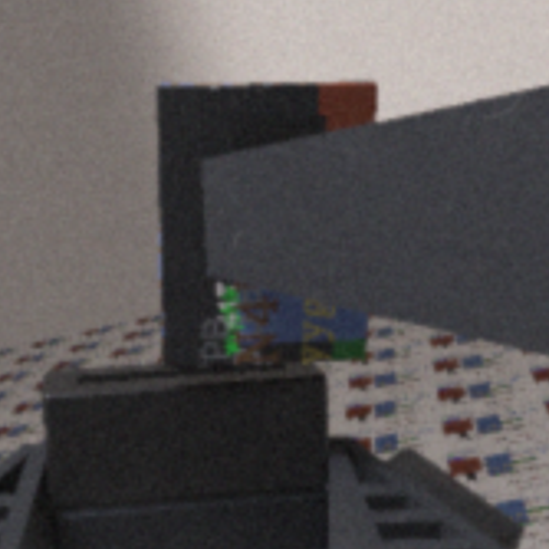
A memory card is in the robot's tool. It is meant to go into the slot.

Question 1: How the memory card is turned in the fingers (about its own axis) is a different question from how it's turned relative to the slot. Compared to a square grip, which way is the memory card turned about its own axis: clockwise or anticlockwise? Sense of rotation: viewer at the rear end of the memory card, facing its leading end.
Anticlockwise
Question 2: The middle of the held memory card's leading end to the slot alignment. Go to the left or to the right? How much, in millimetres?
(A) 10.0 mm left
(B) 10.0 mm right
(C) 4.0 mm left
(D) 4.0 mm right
A
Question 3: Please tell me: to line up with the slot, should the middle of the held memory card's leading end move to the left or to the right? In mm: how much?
10.0 mm left
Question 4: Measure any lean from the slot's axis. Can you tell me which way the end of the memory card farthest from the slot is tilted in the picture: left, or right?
Right
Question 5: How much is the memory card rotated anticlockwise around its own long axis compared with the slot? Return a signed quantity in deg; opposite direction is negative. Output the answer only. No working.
-1
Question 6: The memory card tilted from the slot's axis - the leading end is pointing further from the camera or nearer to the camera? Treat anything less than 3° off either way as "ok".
Further
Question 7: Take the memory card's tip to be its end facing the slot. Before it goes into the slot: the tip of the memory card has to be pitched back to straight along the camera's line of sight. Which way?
Toward the lens
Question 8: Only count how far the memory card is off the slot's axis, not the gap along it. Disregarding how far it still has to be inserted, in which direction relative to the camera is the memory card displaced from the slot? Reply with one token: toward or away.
toward
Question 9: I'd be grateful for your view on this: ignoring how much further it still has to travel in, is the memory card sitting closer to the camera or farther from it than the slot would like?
closer
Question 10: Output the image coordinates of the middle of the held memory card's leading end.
(264, 361)
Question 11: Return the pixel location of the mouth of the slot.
(181, 372)
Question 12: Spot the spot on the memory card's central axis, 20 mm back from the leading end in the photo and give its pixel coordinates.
(266, 193)
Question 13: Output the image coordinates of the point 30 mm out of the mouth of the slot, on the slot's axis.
(170, 124)
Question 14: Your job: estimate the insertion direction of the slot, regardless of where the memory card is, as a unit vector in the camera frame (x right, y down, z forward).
[0.04, 0.97, 0.23]
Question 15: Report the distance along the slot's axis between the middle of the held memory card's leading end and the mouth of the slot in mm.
2.4 mm
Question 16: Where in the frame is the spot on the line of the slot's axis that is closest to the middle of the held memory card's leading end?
(180, 354)
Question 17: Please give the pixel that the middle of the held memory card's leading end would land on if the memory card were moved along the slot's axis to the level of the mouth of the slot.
(264, 381)
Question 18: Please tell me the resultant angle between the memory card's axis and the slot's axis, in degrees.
6
